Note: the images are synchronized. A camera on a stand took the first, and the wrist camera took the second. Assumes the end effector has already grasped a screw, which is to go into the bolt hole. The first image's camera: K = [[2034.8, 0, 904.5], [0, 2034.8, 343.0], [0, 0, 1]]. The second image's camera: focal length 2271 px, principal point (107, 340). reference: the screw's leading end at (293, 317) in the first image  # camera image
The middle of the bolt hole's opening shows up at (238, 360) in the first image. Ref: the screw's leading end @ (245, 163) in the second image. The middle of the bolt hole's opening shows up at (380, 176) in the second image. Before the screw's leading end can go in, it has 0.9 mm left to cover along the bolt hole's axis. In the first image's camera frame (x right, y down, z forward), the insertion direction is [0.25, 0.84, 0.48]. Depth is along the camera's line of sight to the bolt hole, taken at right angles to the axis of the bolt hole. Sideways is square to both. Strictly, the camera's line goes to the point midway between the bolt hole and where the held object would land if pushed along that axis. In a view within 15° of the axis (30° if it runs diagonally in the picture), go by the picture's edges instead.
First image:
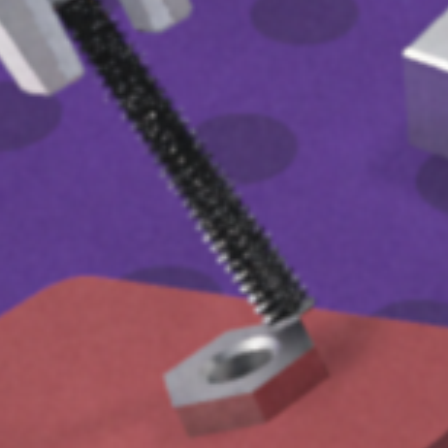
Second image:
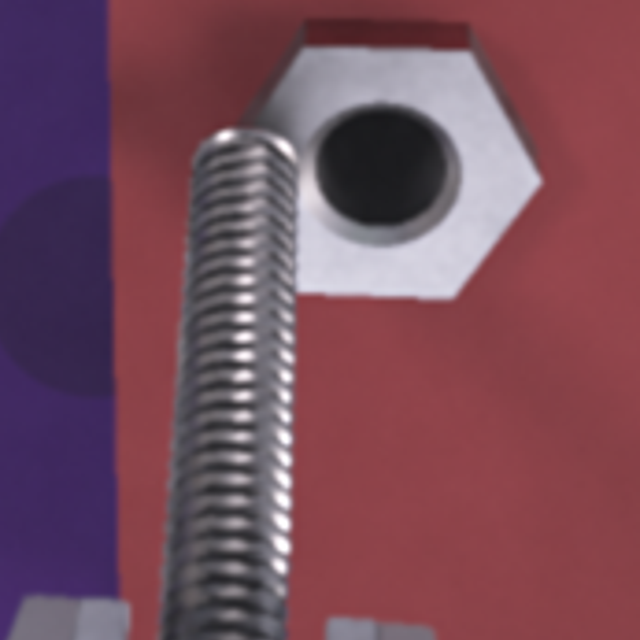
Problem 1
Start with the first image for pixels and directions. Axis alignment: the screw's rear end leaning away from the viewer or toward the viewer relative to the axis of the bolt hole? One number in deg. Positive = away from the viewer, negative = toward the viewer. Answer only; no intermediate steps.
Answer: 13
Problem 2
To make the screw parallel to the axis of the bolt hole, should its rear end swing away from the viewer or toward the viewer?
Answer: toward
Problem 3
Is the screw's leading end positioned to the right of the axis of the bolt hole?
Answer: yes
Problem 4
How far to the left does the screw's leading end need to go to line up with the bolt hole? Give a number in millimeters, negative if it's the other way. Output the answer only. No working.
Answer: 6.8
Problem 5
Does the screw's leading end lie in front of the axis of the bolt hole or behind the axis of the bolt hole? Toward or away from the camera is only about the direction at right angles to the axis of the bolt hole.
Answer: behind
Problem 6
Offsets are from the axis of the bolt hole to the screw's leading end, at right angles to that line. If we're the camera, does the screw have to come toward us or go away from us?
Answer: toward us
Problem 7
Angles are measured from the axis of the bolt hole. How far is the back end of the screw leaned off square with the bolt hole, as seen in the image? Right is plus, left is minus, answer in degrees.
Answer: -9°
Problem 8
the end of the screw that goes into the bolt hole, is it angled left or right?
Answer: right
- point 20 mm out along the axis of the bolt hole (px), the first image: (156, 191)
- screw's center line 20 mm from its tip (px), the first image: (181, 156)
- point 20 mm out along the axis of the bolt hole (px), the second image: (376, 369)
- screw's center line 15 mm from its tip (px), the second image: (235, 368)
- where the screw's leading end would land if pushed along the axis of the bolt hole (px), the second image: (246, 156)
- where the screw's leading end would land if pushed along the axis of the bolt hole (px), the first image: (296, 324)
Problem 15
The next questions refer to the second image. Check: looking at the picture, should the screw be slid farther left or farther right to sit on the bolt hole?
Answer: Farther right
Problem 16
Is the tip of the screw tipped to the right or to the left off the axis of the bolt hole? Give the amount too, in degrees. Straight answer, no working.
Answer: 2° left
